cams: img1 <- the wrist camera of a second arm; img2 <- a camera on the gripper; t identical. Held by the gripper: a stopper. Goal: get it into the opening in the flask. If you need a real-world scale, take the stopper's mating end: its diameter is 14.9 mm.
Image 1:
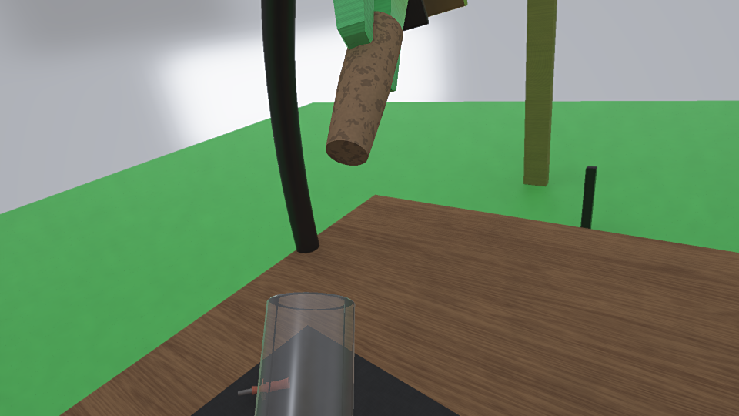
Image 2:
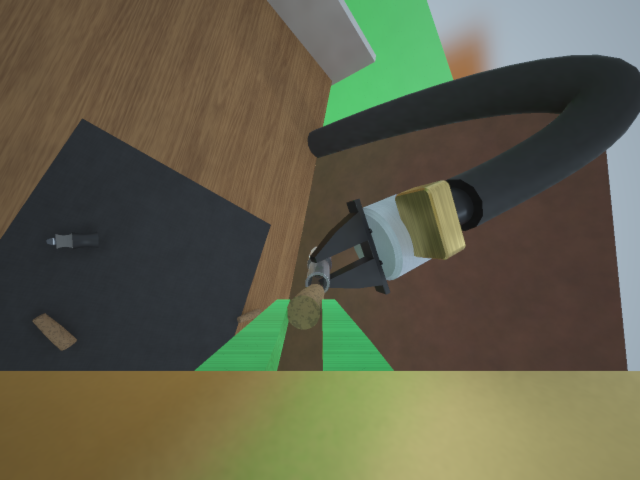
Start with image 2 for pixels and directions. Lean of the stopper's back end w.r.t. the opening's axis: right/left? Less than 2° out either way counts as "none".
Left
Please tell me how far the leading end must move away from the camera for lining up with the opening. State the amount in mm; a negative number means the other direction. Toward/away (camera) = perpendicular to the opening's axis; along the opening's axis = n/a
+8
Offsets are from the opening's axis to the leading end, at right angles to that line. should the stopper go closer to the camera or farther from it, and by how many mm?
farther from the camera, 8 mm
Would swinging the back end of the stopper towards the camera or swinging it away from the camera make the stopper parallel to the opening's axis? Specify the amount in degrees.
9.2° away
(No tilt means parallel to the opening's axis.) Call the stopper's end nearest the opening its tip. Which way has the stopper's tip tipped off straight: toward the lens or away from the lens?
Away from the lens, by 9.2°.
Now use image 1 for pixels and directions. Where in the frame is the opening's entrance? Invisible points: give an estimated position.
(311, 302)
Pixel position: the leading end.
(346, 153)
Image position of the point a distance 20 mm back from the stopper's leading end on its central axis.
(361, 94)
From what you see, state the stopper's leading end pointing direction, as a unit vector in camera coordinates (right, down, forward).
[-0.19, 0.88, -0.44]
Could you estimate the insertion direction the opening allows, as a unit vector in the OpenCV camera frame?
[0.00, 0.90, -0.43]
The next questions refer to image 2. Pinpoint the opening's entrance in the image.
(317, 284)
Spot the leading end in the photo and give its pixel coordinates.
(315, 292)
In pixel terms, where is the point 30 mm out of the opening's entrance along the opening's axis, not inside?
(315, 299)
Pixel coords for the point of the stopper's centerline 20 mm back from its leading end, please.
(311, 299)
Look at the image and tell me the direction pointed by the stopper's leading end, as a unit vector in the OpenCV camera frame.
[0.11, 0.01, 0.99]
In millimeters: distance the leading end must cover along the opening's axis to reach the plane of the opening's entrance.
38 mm
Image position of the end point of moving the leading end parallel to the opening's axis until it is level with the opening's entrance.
(317, 274)
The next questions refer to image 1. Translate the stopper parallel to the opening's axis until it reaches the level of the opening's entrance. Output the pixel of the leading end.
(342, 299)
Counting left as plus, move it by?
7 mm
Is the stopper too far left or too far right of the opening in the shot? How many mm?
Right, 7 mm
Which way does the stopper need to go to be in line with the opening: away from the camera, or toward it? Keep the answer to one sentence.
It needs to go away from the camera.
